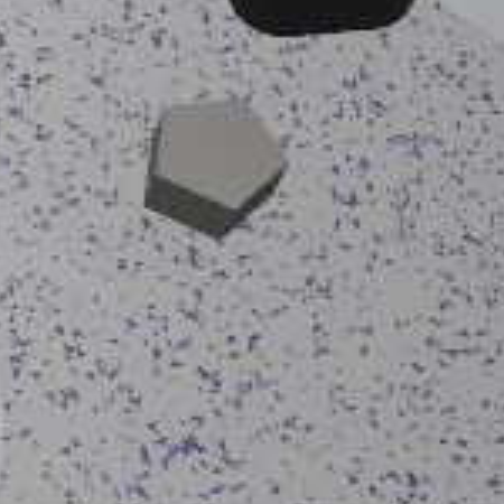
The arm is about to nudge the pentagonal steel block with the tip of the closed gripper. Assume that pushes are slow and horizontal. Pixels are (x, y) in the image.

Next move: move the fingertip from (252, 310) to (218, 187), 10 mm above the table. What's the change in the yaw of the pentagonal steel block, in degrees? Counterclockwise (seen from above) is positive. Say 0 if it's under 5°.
0
